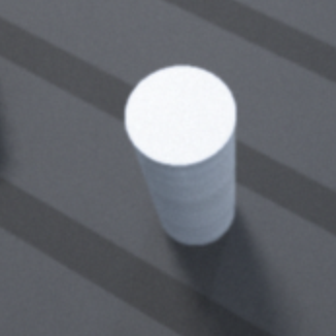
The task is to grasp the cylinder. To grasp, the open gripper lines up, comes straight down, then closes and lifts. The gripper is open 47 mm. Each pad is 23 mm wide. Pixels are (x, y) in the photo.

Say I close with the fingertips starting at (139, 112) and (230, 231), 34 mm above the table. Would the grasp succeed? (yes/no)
yes
